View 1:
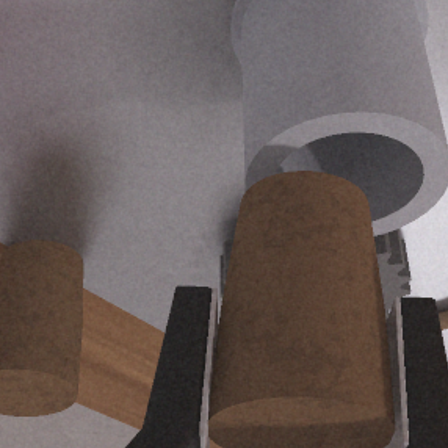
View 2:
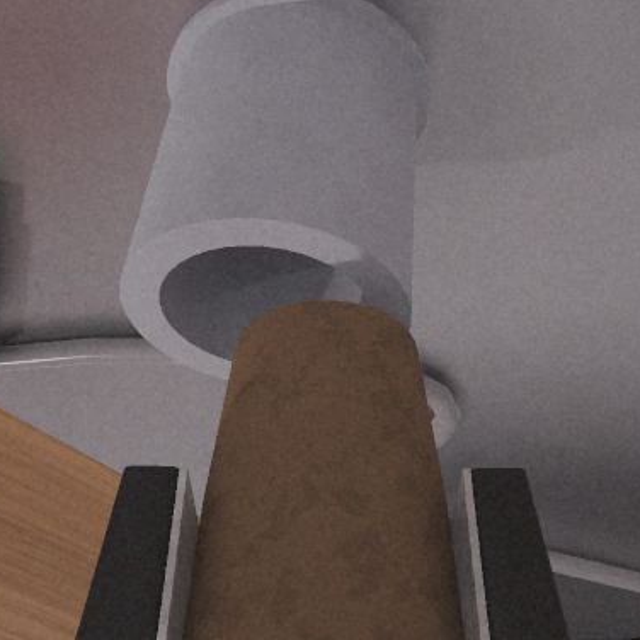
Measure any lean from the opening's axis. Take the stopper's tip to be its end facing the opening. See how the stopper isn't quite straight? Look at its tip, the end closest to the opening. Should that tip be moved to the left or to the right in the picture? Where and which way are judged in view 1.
Left
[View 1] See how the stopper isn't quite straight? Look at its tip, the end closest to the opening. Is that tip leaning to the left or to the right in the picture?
Right
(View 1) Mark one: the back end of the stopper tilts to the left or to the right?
left
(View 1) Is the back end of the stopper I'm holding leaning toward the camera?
No.
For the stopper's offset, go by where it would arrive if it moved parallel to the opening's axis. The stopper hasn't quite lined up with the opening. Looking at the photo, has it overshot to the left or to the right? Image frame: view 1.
It has overshot to the left.
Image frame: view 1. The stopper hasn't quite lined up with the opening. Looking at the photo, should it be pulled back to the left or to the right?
It should be pulled back to the right.
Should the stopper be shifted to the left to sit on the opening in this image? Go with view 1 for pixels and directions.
No
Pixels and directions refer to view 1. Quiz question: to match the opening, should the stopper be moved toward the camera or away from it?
Away from it
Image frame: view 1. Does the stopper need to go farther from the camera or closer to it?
Farther from the camera, by 1.2 mm.
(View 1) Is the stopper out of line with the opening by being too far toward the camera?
Yes
